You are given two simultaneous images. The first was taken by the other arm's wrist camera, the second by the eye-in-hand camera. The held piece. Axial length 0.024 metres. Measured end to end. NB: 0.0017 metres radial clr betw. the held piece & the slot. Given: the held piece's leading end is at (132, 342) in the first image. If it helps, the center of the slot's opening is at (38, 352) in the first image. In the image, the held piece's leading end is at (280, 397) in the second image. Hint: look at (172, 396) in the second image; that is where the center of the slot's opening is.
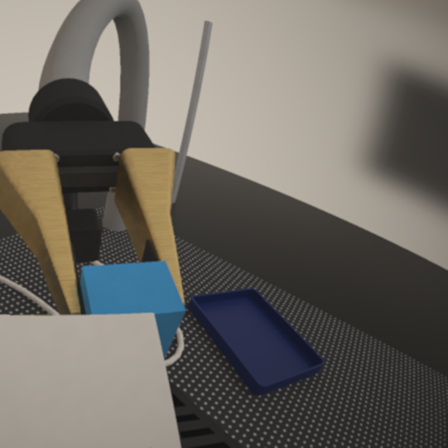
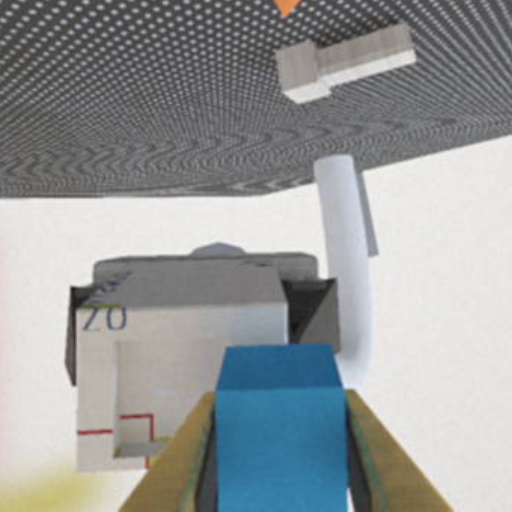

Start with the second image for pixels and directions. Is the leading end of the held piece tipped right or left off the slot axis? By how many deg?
5 degrees right
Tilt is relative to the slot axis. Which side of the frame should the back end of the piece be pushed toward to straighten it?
Right
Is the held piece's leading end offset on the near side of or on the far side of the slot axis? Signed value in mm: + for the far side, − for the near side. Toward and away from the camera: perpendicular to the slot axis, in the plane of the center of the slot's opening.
-2.0
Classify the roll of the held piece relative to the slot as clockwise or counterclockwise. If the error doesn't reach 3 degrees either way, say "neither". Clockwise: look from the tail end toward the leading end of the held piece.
neither
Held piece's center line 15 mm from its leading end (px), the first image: (123, 309)
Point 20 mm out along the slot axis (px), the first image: (39, 306)
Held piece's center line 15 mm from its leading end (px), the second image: (280, 430)
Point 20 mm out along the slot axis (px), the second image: (159, 443)
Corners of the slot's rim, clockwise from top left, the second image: (112, 341), (229, 336), (230, 451), (113, 459)
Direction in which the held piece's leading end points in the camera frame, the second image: [0.01, 0.02, 1.00]
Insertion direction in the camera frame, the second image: [-0.08, 0.02, 1.00]
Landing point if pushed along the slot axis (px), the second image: (279, 391)
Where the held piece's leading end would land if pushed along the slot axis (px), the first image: (133, 349)
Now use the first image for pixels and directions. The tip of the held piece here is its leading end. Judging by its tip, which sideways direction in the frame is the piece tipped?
Right
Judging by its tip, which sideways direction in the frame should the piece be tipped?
Left
